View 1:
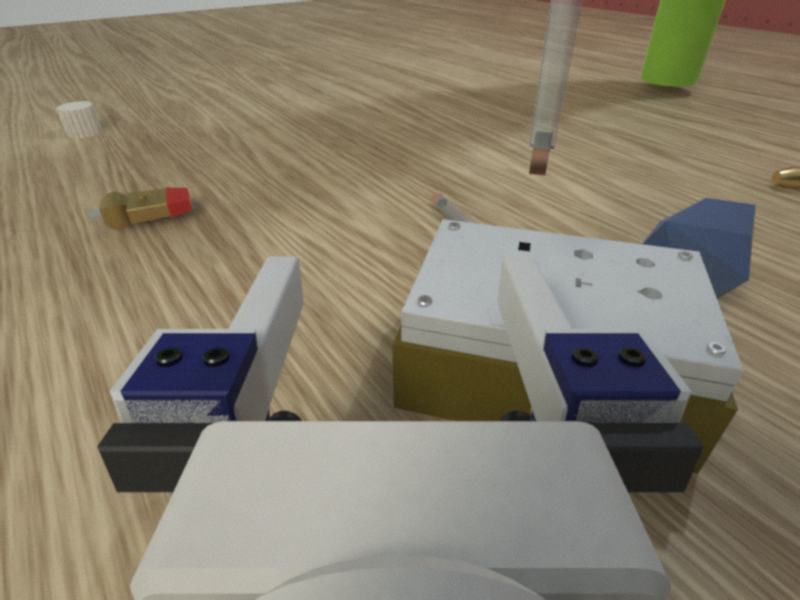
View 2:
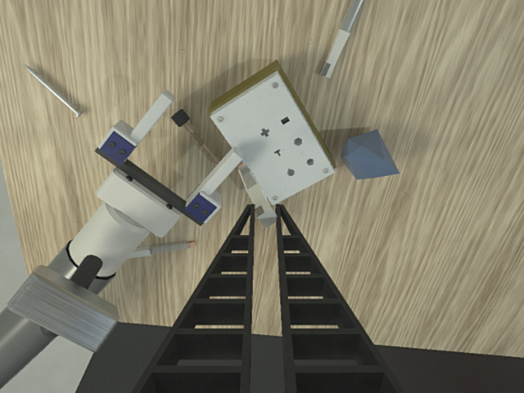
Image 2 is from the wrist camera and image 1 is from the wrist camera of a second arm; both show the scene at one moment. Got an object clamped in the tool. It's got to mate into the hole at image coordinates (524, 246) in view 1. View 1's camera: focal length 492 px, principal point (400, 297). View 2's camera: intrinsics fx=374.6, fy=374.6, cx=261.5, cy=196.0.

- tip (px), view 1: (537, 173)
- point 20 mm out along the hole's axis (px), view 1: (533, 192)
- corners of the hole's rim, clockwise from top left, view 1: (519, 241), (531, 243), (529, 251), (517, 250)
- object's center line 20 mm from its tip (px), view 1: (553, 81)
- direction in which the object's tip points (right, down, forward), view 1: [-0.06, 0.91, 0.42]
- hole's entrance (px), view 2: (285, 120)
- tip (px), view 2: (243, 166)
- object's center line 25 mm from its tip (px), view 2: (249, 179)
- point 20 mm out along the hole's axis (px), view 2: (286, 129)
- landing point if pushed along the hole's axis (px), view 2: (245, 144)
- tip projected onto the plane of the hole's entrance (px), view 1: (514, 306)
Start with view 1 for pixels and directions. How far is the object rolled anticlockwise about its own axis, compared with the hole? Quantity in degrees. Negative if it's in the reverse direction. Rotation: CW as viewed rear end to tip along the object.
-1
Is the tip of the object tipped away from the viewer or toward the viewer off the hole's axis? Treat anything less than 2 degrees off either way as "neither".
toward
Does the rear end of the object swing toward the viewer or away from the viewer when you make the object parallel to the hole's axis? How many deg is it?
13 degrees toward
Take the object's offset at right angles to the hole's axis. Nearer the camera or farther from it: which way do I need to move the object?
Farther from it.
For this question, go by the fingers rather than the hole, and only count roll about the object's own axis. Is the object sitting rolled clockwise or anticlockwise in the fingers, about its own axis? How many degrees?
31 degrees anticlockwise
